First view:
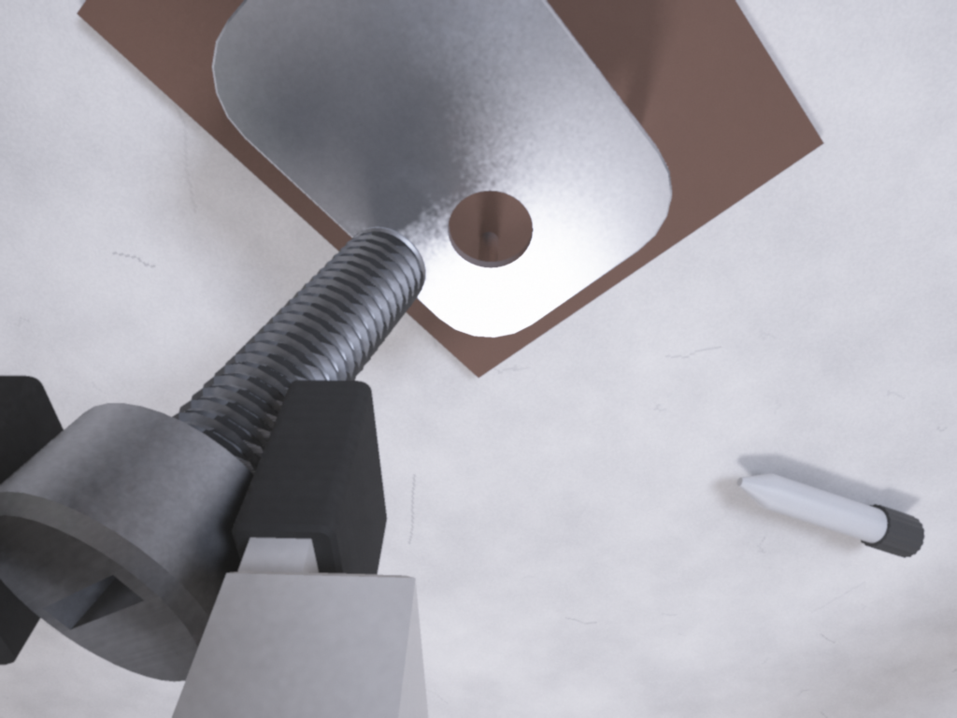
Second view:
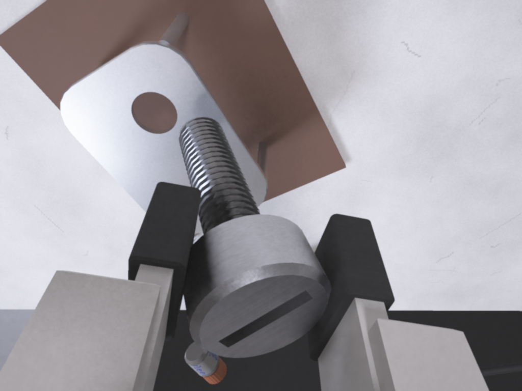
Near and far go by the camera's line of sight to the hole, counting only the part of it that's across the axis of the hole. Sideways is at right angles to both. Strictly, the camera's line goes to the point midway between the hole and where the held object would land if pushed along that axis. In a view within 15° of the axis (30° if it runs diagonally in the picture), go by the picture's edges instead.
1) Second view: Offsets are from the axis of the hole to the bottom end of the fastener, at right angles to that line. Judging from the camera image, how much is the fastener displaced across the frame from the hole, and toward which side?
17.7 mm toward the right
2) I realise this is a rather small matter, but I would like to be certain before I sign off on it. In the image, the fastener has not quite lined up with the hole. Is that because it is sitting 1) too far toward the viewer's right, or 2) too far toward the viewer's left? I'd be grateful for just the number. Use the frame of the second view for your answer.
1
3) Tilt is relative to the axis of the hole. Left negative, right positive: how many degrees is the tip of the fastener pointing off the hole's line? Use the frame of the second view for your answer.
-16.8°
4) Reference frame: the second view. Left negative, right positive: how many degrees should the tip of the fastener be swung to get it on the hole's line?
16.8°
